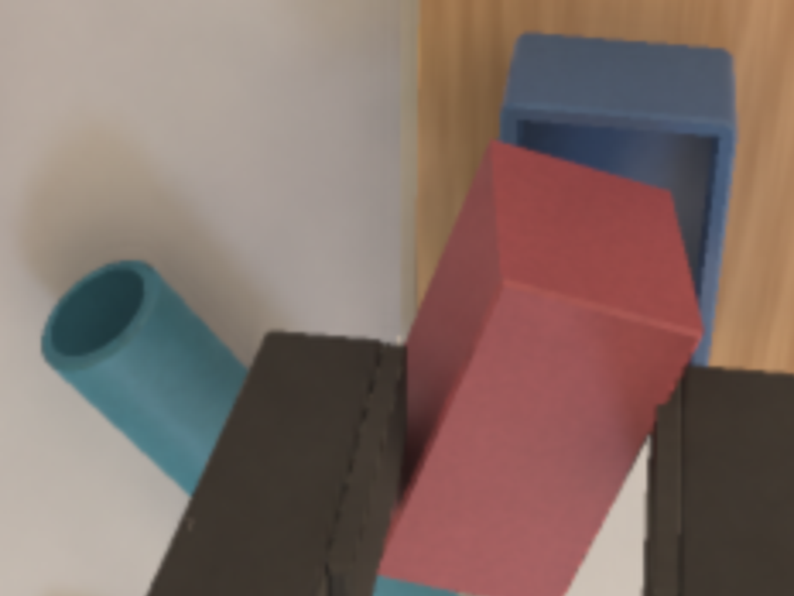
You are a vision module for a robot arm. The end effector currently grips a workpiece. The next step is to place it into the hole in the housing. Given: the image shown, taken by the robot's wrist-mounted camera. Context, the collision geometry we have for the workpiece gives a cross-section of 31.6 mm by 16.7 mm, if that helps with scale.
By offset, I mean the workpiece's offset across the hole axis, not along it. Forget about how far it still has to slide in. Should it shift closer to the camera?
Yes
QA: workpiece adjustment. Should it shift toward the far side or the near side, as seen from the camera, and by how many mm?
Near side, 1.5 mm
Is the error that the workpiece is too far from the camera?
Yes
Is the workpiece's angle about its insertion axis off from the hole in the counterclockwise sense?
No.
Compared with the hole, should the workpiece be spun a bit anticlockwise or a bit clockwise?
anticlockwise
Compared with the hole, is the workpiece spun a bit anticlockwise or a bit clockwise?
clockwise
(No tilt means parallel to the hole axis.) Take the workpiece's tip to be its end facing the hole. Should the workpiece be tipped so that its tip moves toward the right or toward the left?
Its tip should move toward the right.
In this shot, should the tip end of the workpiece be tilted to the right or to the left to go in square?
It should be tilted to the right.
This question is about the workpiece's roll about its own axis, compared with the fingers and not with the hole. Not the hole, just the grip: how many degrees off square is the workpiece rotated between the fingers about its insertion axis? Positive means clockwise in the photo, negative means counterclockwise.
18°
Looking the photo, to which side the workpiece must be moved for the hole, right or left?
Right
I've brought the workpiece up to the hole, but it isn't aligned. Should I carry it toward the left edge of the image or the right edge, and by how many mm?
The right edge, 7.8 mm
